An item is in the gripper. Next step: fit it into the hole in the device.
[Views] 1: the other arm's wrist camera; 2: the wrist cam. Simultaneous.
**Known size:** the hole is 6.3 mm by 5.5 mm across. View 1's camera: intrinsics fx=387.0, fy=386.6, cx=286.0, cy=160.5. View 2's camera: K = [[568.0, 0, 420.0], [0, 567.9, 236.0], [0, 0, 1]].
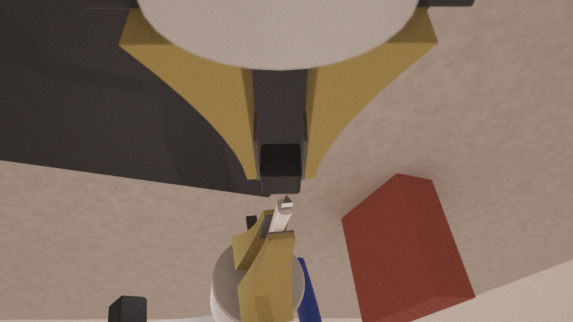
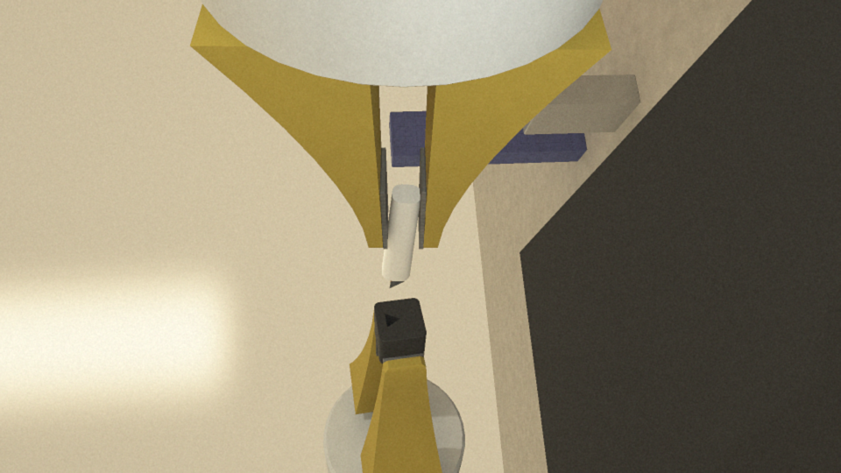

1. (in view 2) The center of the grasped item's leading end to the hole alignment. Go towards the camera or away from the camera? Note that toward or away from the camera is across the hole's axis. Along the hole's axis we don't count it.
towards

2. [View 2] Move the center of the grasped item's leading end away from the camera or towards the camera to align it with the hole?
towards

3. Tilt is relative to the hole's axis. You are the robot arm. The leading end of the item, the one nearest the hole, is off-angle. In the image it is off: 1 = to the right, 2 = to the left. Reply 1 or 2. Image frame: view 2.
2

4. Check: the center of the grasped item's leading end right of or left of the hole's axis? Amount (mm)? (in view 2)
right, 1.0 mm

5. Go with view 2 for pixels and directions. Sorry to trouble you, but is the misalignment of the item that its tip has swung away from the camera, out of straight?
Yes

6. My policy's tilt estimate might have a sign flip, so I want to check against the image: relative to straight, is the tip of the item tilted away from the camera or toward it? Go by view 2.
The tip is tilted away from the camera.
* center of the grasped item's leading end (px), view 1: (287, 200)
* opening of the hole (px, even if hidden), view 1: (281, 184)
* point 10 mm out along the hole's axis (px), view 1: (281, 194)
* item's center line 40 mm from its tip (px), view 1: (276, 229)
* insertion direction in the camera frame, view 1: [0.01, -0.56, -0.83]
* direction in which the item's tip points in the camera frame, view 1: [0.17, -0.53, -0.83]
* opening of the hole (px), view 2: (390, 319)
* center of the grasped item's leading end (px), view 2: (394, 281)
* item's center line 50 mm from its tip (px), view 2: (406, 194)
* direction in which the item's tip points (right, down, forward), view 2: [-0.11, 0.56, 0.82]
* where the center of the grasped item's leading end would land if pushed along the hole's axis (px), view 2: (393, 312)
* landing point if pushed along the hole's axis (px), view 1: (287, 181)

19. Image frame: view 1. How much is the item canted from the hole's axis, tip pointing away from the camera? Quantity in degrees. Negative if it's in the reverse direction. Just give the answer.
-1

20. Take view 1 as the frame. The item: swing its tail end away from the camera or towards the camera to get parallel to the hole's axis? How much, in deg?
towards, 1°

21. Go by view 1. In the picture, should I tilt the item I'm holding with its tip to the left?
Yes
